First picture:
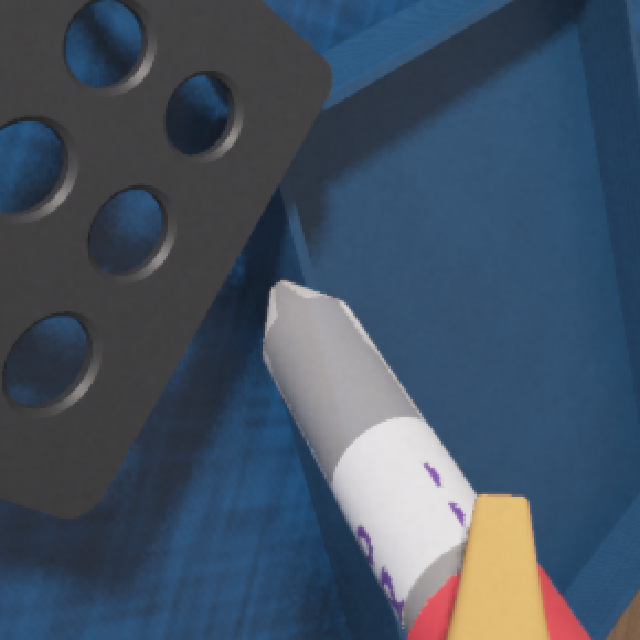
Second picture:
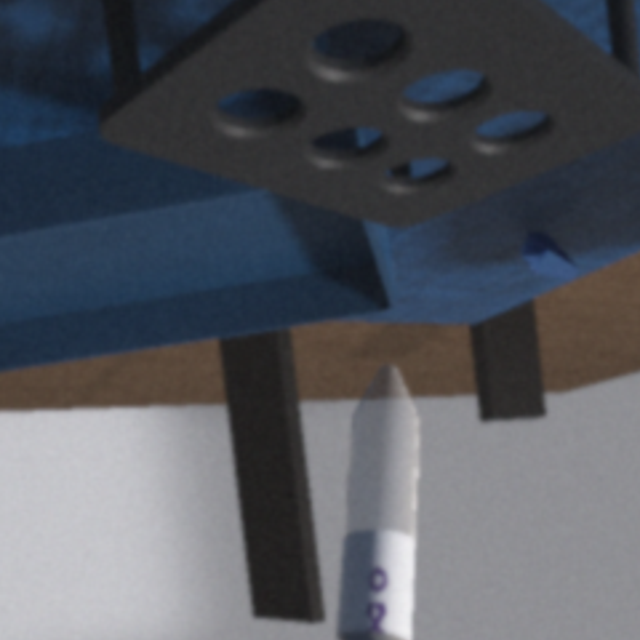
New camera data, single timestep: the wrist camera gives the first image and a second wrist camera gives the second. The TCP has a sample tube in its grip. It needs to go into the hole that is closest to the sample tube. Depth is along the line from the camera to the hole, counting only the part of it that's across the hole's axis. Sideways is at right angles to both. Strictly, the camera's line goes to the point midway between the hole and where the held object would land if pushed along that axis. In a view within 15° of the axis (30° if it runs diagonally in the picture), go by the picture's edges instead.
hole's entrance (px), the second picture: (346, 149)
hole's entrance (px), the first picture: (133, 234)
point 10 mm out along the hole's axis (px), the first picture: (169, 248)
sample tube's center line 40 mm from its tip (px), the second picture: (376, 576)
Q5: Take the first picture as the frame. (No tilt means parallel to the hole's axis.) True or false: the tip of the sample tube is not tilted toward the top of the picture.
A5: False
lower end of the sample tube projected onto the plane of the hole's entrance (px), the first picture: (113, 225)
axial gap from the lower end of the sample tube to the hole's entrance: 41.3 mm
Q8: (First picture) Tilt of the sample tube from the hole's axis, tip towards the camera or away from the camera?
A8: away
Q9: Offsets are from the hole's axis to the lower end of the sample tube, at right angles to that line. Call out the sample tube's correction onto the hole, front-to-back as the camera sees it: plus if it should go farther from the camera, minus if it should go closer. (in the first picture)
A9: +4.2 mm
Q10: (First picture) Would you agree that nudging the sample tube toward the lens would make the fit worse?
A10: Yes
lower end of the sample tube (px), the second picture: (388, 368)
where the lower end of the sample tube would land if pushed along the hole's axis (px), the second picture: (361, 139)
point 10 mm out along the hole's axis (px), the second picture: (353, 203)
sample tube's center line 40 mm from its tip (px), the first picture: (410, 507)
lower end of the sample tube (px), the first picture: (281, 291)
